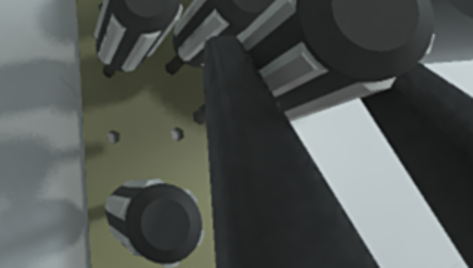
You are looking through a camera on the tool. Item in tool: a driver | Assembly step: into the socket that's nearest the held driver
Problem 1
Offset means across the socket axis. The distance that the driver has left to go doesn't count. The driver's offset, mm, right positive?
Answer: -5.3 mm
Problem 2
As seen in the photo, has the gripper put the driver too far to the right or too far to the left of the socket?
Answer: It has put it too far to the left.
